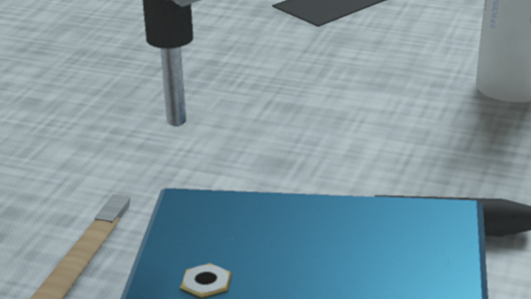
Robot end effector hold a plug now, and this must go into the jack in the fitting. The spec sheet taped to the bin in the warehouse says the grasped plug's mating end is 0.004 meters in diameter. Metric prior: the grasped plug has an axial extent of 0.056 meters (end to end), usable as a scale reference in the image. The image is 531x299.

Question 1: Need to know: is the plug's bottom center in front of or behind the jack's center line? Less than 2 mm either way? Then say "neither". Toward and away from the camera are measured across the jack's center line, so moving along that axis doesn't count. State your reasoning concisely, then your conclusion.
Bottom at (176,123), jack at (205,278)
Gap along the axis ≈ 23.3 mm
Pushed straight in, it lands at (185,222)
Its miss has a component of 57.7 px away from the viewer
Scale that way ≈ 2.86 px/mm
Offset = 57.7 / 2.86 = 20.2 mm
So: Behind

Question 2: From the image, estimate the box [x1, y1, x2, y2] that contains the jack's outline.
[194, 271, 217, 285]

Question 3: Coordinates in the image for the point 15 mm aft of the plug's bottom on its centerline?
(171,53)

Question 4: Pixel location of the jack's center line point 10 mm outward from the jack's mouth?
(202,235)

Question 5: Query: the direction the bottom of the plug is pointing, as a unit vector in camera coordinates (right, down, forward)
[0.01, 0.83, 0.56]

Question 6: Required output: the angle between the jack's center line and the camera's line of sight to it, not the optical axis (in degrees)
54°

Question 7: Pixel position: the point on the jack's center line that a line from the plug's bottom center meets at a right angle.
(198,175)
